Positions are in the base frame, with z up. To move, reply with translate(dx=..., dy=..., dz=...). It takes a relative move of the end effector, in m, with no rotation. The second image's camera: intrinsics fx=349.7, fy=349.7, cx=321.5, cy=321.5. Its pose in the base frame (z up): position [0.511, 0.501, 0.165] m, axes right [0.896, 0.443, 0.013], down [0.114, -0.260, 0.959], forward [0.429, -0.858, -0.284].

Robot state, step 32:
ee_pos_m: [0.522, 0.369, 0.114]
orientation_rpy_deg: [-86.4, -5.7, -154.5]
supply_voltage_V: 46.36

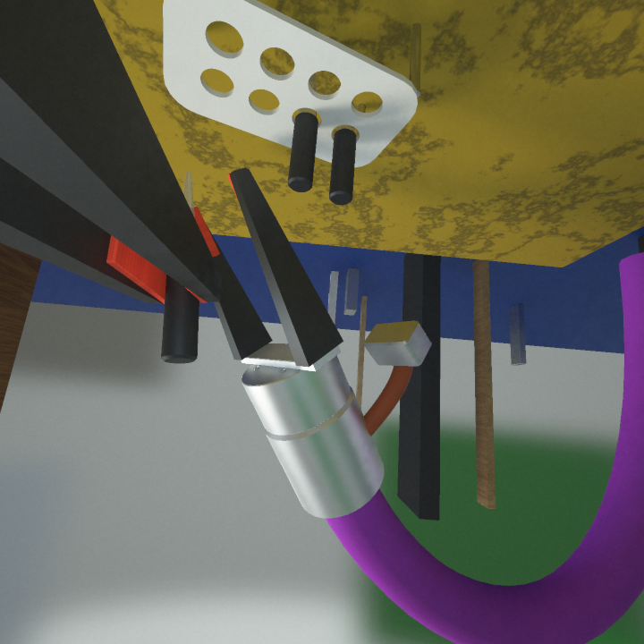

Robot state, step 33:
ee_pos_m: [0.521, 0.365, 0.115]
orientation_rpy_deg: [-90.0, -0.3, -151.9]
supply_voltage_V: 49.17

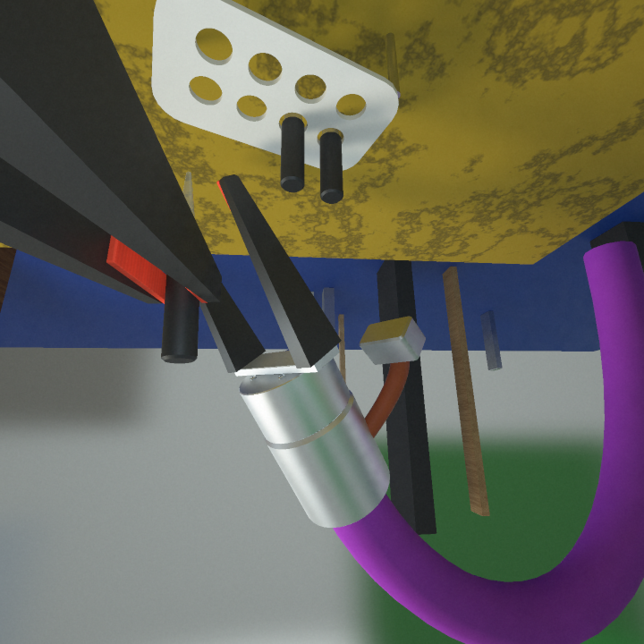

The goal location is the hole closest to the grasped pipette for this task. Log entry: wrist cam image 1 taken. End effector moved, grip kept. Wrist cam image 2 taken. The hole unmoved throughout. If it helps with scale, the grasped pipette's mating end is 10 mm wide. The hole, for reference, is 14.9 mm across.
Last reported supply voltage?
49.17 V
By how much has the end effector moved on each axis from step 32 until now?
[-0.001, -0.004, 0.001]
